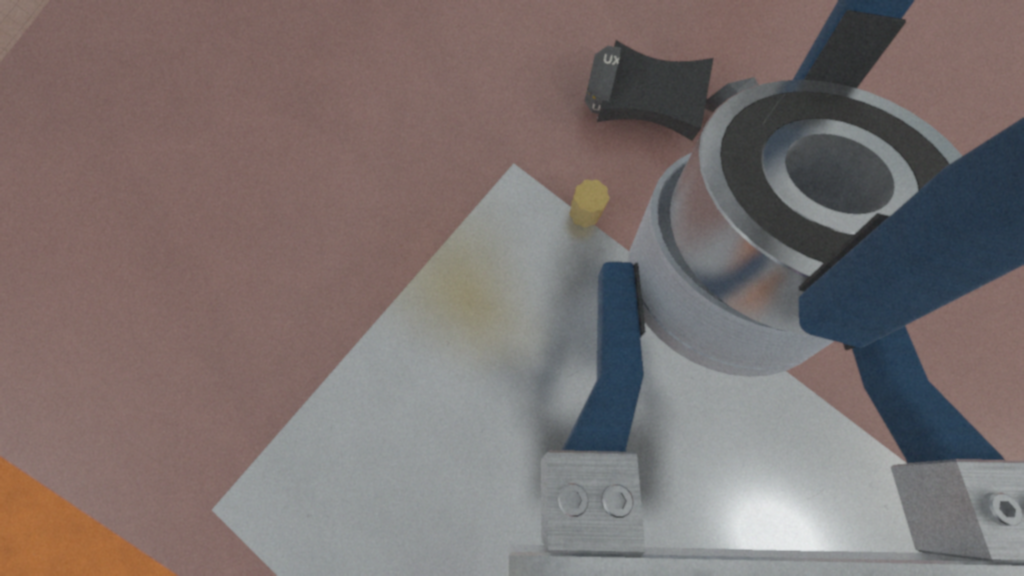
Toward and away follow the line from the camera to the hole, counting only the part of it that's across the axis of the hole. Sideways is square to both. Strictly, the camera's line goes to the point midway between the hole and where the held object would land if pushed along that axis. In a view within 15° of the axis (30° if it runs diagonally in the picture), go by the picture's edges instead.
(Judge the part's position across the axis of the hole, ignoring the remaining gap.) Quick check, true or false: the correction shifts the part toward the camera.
False
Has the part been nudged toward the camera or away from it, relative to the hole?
Toward it
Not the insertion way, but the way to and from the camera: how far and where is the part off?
2.5 mm too close to the camera
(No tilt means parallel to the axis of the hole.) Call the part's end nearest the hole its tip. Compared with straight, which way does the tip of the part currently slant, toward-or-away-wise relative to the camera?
Away from the camera
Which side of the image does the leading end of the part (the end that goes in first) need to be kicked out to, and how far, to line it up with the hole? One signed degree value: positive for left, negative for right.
-2.0°
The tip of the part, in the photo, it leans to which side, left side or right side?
left
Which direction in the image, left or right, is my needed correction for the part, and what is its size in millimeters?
Left, 2.8 mm
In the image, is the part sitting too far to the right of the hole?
Yes
